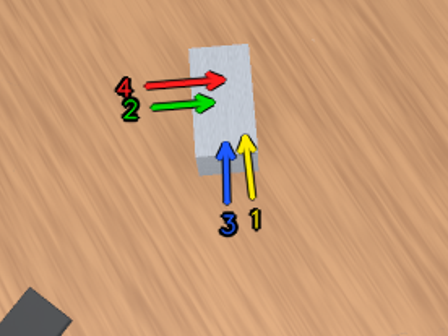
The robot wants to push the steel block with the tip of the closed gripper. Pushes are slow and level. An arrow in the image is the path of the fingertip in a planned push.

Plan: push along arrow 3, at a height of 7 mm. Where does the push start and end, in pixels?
From (227, 202) to (225, 144)

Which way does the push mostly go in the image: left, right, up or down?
up

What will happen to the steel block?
It slides along with almost no turn.
